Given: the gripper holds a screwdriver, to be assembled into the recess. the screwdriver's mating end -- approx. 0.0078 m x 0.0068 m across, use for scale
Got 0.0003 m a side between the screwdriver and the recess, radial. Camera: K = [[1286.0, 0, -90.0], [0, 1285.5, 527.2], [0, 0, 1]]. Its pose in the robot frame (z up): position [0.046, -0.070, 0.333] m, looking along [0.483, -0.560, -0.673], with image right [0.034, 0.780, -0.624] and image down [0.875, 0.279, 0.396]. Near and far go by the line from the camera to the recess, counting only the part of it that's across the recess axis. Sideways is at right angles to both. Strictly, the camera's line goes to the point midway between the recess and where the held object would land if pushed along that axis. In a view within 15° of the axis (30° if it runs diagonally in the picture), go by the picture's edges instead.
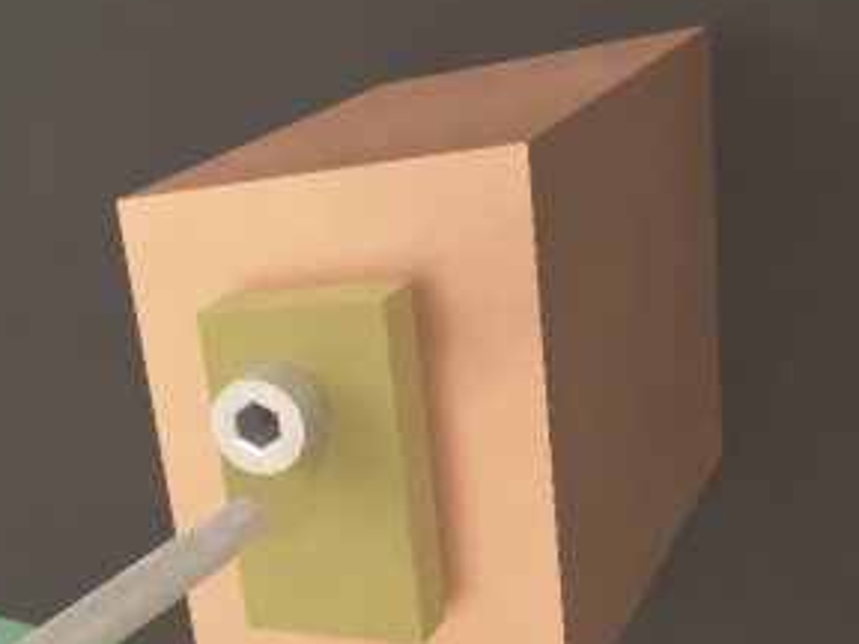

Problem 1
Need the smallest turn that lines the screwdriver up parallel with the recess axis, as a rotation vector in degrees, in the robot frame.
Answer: [-6, -1, 0]
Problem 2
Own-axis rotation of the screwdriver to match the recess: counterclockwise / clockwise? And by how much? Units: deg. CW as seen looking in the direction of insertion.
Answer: 4° clockwise
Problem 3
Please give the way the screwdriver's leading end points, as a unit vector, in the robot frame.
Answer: [-0.02, 0.11, -0.99]
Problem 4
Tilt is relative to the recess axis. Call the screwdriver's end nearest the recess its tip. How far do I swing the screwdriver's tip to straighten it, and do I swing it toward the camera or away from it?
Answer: 5°, away from the camera
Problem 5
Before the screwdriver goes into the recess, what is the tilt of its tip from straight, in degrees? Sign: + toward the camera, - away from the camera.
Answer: +5°
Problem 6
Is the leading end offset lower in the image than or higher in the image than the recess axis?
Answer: lower
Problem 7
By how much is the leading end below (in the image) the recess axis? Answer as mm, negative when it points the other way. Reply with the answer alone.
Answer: +10.3
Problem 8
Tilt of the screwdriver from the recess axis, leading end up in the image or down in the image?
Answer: down
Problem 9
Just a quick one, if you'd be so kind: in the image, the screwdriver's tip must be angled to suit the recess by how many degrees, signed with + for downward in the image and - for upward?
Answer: -4°
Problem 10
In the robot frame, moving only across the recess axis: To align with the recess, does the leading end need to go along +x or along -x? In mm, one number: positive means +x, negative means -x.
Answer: -9.6
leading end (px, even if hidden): (249, 517)
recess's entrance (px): (256, 427)
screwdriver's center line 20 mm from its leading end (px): (176, 568)
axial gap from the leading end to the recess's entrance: 11.9 mm
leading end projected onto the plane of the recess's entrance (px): (282, 489)
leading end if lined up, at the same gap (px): (222, 453)
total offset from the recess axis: 11.1 mm
